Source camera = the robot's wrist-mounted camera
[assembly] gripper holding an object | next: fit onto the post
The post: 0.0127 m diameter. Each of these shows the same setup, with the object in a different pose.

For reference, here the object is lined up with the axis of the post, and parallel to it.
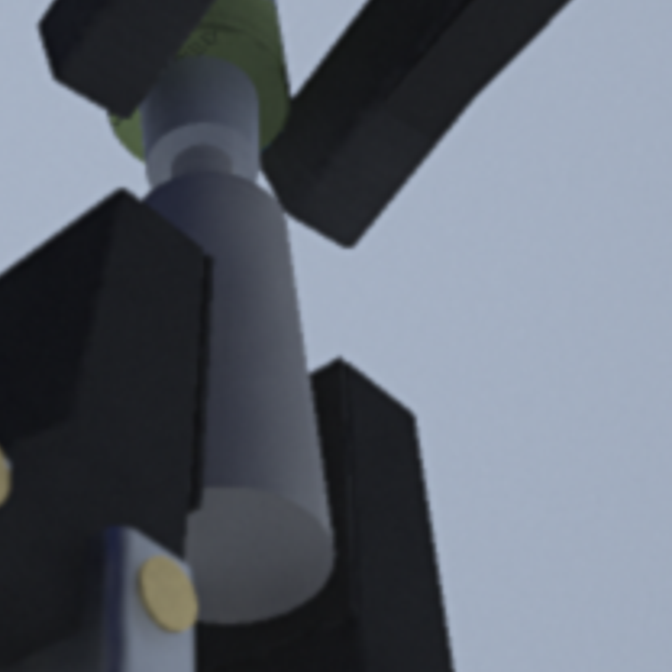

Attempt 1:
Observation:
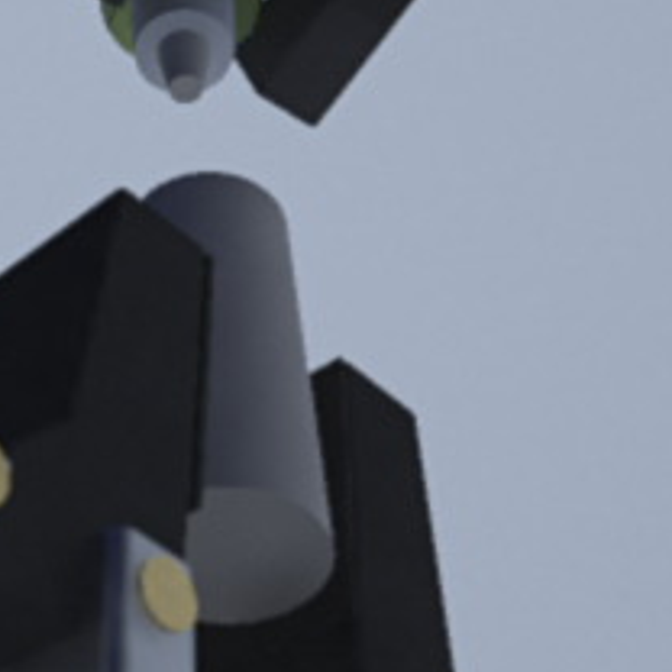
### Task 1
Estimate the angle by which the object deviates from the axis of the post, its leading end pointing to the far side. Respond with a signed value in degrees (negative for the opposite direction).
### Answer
0
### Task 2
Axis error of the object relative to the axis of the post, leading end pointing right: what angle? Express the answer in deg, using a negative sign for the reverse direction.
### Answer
0
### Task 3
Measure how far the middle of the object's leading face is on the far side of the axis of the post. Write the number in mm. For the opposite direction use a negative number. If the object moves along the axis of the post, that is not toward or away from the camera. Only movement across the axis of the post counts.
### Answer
-1.1
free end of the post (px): [185, 89]
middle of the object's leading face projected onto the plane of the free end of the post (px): [196, 80]
